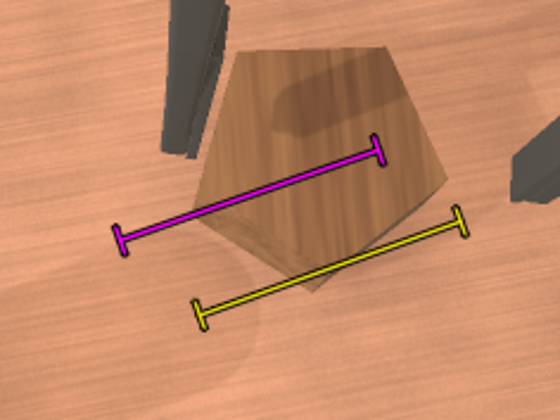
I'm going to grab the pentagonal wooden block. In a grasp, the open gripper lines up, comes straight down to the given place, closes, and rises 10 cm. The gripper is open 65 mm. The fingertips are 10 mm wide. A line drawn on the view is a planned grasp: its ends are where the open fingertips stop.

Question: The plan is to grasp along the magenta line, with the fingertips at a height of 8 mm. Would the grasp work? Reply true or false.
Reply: false
